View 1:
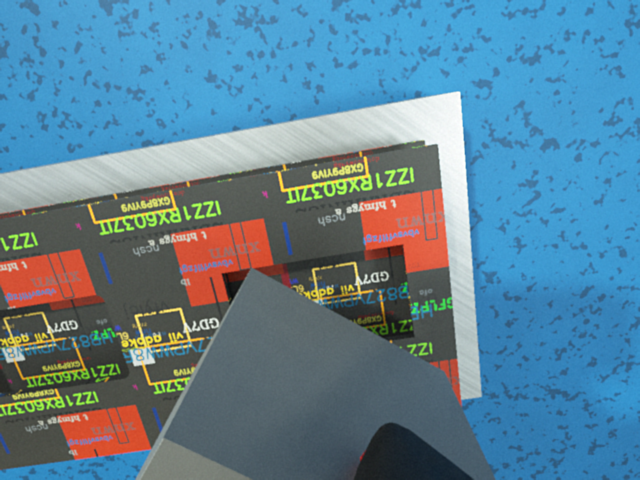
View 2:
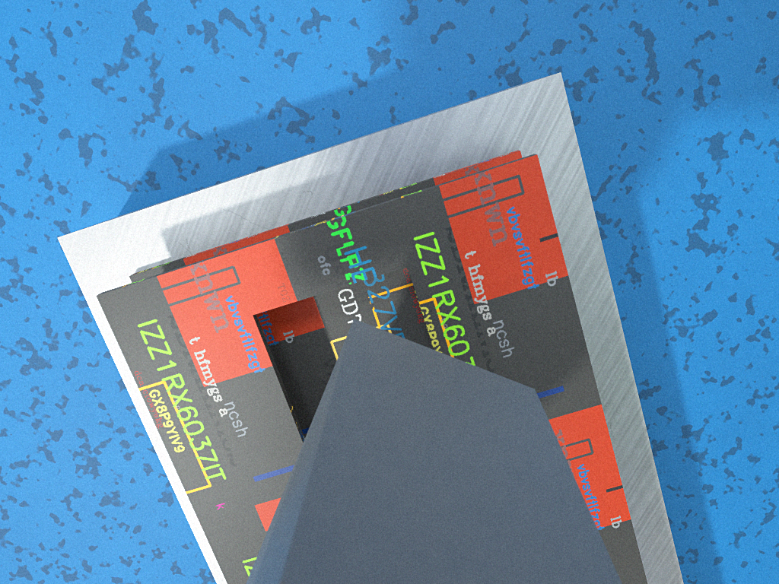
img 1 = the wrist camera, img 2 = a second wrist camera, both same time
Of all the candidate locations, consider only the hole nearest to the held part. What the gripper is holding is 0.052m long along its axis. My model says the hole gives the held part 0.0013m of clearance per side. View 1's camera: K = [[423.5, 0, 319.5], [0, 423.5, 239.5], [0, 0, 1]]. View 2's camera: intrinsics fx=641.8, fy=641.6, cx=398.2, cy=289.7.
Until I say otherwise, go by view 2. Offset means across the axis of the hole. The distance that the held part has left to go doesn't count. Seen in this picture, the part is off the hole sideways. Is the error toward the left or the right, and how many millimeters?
Toward the right, 1.5 mm

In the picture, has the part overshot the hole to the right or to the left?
It has overshot to the right.

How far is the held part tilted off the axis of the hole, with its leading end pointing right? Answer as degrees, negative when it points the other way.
2

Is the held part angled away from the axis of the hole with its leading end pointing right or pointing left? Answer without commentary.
right

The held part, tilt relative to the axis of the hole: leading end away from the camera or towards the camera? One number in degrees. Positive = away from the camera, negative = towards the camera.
-1

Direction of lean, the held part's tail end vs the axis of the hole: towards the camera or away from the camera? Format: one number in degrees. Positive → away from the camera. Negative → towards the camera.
1

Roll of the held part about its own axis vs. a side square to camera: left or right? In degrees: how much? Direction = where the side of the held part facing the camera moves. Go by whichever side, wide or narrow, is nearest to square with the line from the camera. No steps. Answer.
right, 17°

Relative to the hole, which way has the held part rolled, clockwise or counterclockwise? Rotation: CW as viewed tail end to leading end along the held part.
clockwise

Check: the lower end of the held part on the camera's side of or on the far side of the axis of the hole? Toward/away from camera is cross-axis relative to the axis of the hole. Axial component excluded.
camera's side
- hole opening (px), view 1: [320, 305]
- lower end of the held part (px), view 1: [320, 367]
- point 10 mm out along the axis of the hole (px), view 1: [319, 322]
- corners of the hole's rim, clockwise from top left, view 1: [221, 273], [403, 244], [414, 337], [244, 362]
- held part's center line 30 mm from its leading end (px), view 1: [317, 467]
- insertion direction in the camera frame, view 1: [0.01, -0.30, 0.96]
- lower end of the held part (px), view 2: [379, 499]
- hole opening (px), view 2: [374, 416]
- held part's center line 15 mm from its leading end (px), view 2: [373, 567]
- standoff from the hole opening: 29.3 mm
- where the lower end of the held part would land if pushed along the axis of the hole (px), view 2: [382, 414]
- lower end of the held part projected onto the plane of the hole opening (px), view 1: [321, 310]

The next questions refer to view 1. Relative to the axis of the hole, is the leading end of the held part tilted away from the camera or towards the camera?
away

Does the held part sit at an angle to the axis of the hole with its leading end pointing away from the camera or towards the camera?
away

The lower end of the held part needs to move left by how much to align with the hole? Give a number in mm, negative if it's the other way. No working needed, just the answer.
0.4
